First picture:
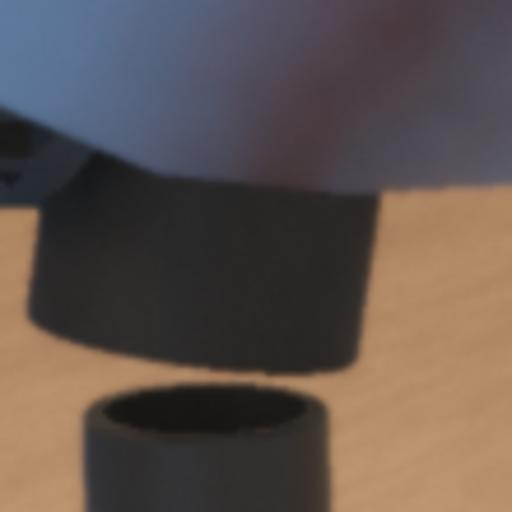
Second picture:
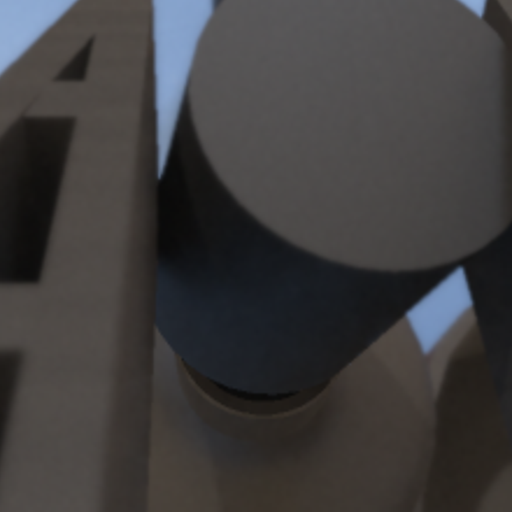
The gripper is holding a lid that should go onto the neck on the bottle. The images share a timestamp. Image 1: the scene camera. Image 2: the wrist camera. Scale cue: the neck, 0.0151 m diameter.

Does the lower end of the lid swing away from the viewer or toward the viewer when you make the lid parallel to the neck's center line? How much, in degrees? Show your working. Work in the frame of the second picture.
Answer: If it were straight, the lid would be seen about 20° from end-on
It's seen about 24° from end-on
Its top leans 24 - 20 = 4° away from the viewer, so its lower end points toward the viewer
=> 4° away
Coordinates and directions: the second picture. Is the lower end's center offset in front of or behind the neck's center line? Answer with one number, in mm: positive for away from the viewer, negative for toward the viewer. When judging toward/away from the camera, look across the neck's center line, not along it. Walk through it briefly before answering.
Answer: The second picture: lower end at [261, 271], neck at [260, 328]
The first picture: lower end at [192, 340], neck at [205, 408]
Let g be the gap along the axis, d the offset away from the second picture's camera, and s the offset to the right in the second picture
s ≈ -0.8 mm
In the second picture it looks 4.6 mm out along the axis: 0.28 g + 0.96 d + 0.02 s = 4.6
In the first picture it looks 4.2 mm out along the axis: 0.97 g + 0.24 d = 4.2
Solving: g = 3.4 mm, d = 3.8 mm
=> 3.8
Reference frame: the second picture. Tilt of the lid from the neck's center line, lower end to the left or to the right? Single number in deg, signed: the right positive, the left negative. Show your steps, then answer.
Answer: Lower end at [261, 271]
20 mm back along its center line: [328, 163]
If it were straight, that would be at [278, 167]
The difference has a component of 48.4 px to the right
At about 15.68 px/mm, that's 48.4 / 15.68 = 3.1 mm
Its top leans asin(3.1 / 20) = 9° that way, so its lower end points to the left
=> -9
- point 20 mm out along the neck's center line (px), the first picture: [198, 83]
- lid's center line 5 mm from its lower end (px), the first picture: [203, 260]
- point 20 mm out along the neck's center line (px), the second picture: [277, 244]
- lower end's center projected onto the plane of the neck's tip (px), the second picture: [259, 284]
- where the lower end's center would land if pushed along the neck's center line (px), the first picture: [193, 394]
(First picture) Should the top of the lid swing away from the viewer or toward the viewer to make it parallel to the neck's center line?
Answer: toward
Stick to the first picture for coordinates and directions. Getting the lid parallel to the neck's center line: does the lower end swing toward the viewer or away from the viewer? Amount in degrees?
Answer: 3° away
